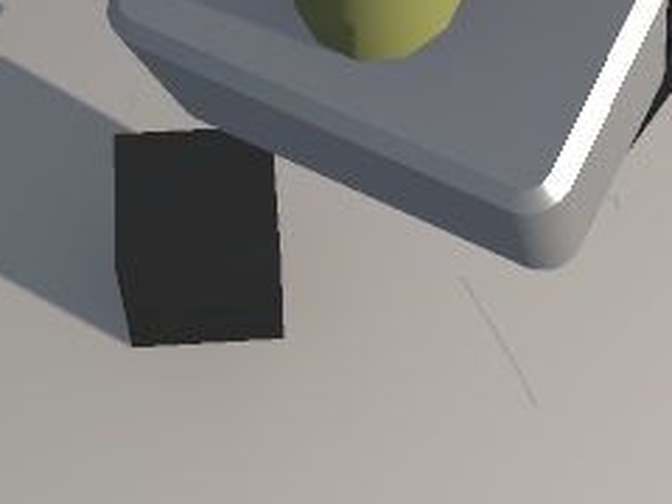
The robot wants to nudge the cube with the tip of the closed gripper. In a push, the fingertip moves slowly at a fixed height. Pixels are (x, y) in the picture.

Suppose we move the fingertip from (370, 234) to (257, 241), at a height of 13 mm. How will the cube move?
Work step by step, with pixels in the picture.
In the picture, it goes mostly left.
The center of mass is at (200, 238). Projected to the push's height, it's at (201, 244).
The push's line passes through the center of mass.
Pushing left, through the center of mass, slides it with almost no turn.
Answer: It slides along with almost no turn.
